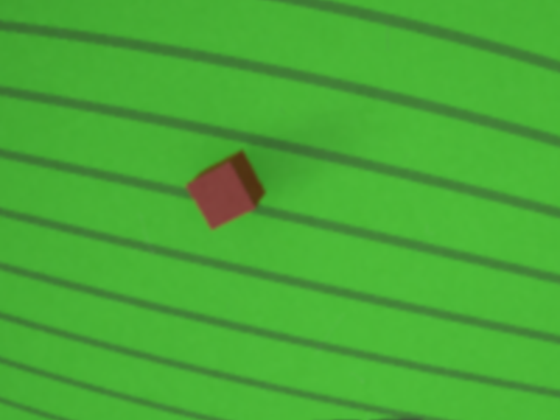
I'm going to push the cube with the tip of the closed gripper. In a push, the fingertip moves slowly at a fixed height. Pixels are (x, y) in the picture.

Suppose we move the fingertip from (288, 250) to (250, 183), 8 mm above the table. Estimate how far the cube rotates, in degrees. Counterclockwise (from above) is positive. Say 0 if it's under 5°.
24
